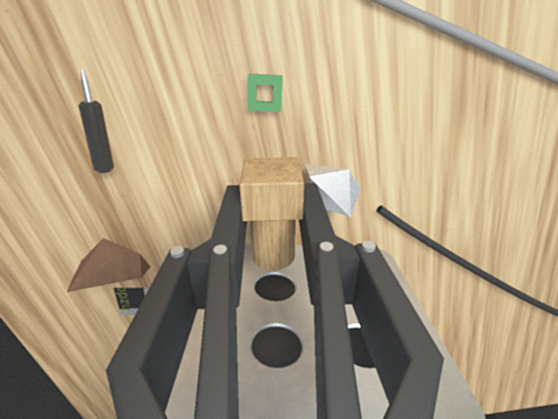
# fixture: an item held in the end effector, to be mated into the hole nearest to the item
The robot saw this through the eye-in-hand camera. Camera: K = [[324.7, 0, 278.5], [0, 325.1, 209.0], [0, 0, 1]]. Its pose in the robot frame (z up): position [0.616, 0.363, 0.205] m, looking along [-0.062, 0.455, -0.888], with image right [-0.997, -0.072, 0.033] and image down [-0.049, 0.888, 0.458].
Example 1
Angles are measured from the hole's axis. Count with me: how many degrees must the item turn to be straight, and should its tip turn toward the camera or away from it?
6 degrees, toward the camera.
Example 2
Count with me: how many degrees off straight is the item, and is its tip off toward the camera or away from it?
6 degrees, away from the camera.
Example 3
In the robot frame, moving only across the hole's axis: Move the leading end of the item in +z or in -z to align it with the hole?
-z
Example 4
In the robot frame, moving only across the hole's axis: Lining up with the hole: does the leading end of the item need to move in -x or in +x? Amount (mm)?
-x, 1.7 mm
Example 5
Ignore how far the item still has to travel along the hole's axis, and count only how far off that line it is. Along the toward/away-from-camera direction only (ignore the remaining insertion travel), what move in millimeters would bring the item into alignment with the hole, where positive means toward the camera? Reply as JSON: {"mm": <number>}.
{"mm": -3.6}
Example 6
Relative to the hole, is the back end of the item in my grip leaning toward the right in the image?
No
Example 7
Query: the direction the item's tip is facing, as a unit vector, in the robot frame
[-0.09, 0.99, -0.10]
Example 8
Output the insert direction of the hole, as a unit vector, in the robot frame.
[-0.02, 1.00, 0.00]
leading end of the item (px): (273, 257)
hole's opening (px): (275, 285)
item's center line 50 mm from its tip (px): (271, 177)
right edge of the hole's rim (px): (295, 287)
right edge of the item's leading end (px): (291, 258)
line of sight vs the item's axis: 48 deg
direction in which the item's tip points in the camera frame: [0.01, 0.84, 0.55]
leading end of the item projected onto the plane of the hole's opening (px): (272, 289)
